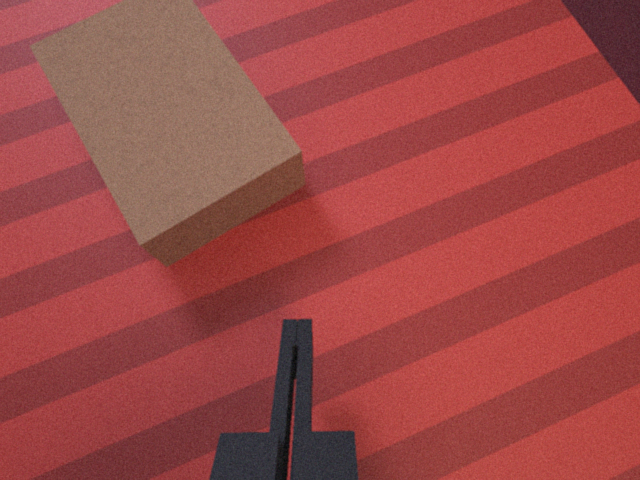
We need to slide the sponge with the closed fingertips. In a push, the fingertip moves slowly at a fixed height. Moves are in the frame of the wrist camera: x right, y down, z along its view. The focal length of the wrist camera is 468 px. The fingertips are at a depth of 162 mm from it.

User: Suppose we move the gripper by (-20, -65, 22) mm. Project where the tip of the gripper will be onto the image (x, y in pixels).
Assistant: (251, 157)

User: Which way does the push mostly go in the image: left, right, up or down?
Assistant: up

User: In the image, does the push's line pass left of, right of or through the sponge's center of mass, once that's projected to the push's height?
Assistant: Right of it

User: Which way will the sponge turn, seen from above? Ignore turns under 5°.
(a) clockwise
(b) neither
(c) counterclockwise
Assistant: c
